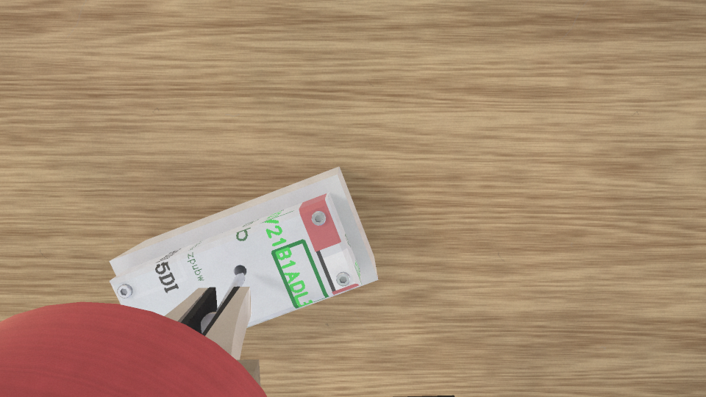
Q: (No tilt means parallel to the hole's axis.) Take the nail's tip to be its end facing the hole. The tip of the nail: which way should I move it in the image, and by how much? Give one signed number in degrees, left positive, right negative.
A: -2.9°
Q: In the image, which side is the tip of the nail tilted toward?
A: Left
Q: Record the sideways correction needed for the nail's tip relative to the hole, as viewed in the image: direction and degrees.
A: Right, 2.9°
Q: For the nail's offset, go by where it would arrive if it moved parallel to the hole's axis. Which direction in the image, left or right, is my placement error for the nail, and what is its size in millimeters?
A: Right, 1.8 mm
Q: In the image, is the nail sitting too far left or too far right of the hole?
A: Right
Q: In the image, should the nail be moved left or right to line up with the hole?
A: Left
